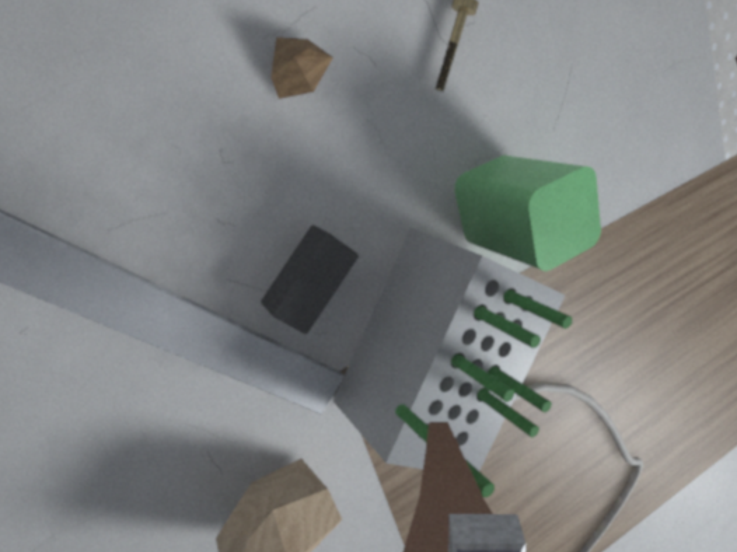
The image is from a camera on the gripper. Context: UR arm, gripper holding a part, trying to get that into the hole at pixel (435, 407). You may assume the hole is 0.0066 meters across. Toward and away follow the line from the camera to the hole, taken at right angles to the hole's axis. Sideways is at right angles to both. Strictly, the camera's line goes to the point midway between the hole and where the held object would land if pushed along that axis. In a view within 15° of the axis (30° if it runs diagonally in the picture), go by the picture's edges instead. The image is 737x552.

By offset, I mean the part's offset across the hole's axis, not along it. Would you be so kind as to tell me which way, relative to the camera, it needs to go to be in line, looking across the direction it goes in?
Away from the camera

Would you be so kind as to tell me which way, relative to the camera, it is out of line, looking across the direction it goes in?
Toward the camera

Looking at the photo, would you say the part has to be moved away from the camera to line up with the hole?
Yes

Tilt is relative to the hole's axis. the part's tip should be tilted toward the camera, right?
yes
